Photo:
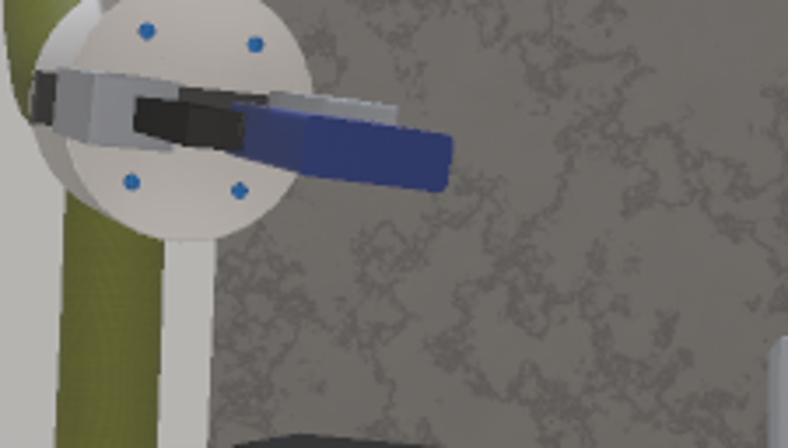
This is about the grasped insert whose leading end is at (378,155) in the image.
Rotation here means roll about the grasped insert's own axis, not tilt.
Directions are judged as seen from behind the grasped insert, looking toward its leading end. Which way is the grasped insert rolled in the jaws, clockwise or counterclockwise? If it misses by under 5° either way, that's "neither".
neither
